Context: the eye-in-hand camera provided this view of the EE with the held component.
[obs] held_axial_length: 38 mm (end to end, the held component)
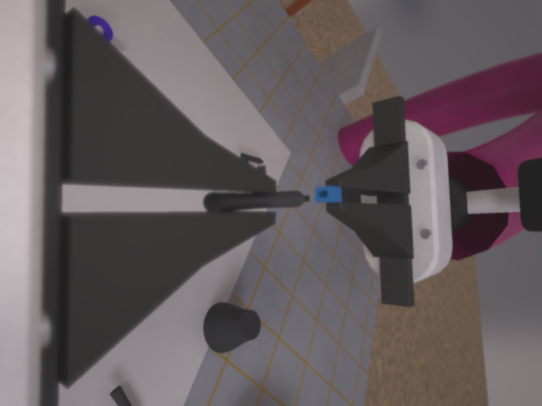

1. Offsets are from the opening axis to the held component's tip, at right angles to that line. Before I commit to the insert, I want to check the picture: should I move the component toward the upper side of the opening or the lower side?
Move it toward the upper side in the picture.

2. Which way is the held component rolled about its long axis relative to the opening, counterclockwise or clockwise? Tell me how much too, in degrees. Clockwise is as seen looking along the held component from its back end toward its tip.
Unclear from this view: somewhere between 25 degrees clockwise and 3 degrees counterclockwise. I'd look again from closer, or from another side.

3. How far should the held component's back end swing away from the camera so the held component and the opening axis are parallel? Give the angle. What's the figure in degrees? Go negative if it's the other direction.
-4

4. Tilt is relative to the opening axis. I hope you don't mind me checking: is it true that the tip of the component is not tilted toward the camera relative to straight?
No

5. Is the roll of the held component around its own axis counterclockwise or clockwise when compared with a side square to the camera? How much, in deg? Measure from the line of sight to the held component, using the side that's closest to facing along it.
Unclear from this view: somewhere between 25 degrees clockwise and 3 degrees counterclockwise. I'd look again from closer, or from another side.

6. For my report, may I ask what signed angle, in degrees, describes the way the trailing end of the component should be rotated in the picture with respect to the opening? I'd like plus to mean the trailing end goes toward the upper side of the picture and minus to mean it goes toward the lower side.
+4°

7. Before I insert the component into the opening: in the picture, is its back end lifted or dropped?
Dropped

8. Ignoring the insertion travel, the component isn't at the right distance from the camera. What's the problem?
It's too close to the camera.

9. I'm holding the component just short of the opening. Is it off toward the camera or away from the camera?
It's off toward the camera.

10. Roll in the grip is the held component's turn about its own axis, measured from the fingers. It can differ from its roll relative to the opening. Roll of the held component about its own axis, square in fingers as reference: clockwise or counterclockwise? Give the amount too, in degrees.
Hard to tell from this view: somewhere between 16 degrees clockwise and 11 degrees counterclockwise. I'd look again from closer, or from another side.
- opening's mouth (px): (323, 194)
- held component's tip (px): (305, 198)
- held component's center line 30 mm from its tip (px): (236, 201)
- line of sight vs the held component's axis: 39 degrees
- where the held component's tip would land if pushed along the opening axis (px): (324, 199)
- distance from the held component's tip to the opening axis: 2 mm
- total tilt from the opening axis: 6 degrees
